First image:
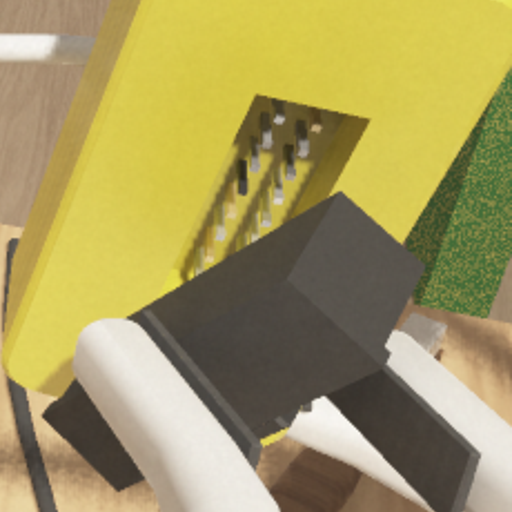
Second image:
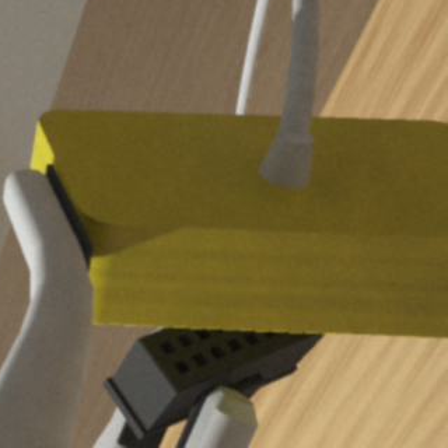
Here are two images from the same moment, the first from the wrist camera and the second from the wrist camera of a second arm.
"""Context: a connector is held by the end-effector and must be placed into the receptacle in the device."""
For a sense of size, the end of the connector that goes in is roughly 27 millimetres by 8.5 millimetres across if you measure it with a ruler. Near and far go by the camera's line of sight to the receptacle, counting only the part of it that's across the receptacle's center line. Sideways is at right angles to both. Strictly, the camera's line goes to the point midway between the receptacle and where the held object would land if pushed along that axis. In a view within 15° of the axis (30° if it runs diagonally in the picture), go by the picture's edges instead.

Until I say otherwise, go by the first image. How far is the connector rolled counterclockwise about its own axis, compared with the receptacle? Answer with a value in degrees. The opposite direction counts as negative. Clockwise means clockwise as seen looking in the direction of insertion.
-24.3
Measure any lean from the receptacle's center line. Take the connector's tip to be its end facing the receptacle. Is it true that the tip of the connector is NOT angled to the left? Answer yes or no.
yes
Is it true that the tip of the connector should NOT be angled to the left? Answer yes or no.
no
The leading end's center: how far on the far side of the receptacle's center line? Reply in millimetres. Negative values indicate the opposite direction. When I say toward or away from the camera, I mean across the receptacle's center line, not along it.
0
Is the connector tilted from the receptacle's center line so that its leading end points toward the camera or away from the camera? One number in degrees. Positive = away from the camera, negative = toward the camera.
8.5
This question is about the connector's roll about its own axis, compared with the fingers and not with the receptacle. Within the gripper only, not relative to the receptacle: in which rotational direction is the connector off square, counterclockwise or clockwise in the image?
Clockwise
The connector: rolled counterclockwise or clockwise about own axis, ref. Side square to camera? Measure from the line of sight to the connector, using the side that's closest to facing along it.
clockwise
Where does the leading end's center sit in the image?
(256,296)
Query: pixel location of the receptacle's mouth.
(255,218)
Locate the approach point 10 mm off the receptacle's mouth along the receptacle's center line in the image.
(259,292)
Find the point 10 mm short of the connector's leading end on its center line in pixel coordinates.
(216,360)
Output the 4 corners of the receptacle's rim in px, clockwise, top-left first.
(255,93), (371,119), (254,331), (154,304)
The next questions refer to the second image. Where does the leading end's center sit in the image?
(235,332)
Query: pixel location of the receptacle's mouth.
(254,274)
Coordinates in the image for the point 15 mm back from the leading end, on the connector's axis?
(198,379)
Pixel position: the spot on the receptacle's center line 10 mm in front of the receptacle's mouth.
(237,330)
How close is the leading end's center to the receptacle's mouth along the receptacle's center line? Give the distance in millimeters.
11 mm
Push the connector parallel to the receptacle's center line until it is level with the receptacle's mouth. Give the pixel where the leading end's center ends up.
(253,272)
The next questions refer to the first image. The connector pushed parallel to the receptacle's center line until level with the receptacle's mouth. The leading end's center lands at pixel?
(252,218)
